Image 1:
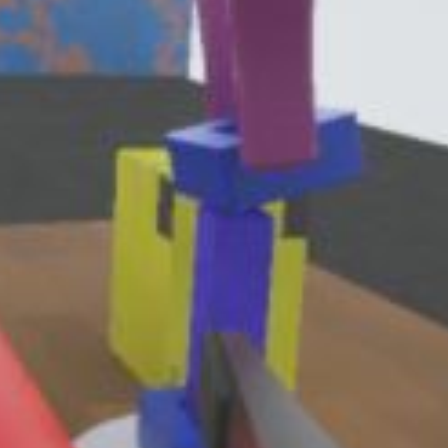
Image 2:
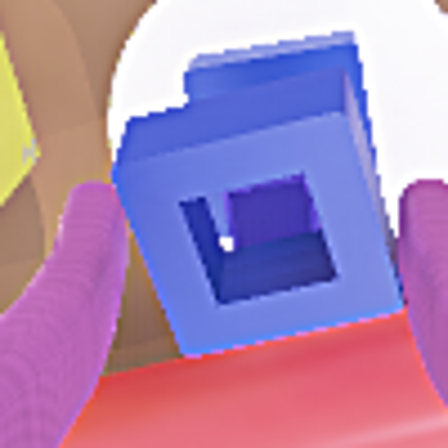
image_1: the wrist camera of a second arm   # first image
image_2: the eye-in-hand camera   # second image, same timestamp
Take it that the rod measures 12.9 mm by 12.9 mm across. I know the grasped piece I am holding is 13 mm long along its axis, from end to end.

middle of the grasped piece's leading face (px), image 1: [266, 184]
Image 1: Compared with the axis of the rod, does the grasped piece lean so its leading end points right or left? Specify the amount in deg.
right, 13.9°
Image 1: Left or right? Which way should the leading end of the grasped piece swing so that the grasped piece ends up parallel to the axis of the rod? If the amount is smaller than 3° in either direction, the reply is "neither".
left
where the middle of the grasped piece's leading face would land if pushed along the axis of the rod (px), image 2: [266, 179]
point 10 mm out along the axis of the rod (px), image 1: [239, 160]
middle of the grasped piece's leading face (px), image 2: [264, 188]
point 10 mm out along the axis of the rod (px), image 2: [269, 245]
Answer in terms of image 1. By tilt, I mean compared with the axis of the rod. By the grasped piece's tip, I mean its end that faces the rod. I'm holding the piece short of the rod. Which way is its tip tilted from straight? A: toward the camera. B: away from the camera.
B
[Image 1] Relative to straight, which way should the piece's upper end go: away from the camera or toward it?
Its upper end should go away from the camera.
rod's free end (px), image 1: [236, 207]
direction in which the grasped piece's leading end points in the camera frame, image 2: [0.05, -0.52, 0.85]
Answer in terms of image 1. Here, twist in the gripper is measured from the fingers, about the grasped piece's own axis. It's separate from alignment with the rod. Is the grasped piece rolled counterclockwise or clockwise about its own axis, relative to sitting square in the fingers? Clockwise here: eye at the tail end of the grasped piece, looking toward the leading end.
counterclockwise
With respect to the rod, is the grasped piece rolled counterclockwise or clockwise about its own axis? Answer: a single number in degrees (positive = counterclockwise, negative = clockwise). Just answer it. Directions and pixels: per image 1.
6.0
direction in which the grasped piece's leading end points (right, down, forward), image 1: [0.20, 0.96, 0.21]
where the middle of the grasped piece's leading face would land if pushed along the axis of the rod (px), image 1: [265, 207]
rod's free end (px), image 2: [272, 223]
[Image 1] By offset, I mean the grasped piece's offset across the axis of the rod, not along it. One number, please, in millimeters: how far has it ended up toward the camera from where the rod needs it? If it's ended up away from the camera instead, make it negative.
-2.1 mm
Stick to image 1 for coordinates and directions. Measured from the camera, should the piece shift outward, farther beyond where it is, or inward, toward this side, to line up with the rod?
Inward
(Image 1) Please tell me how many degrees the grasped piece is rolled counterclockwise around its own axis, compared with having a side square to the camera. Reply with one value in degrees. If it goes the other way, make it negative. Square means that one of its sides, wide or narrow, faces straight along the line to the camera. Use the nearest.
24.9
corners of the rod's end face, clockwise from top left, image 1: [204, 201], [251, 201], [269, 212], [220, 212]
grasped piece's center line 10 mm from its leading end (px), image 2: [261, 227]
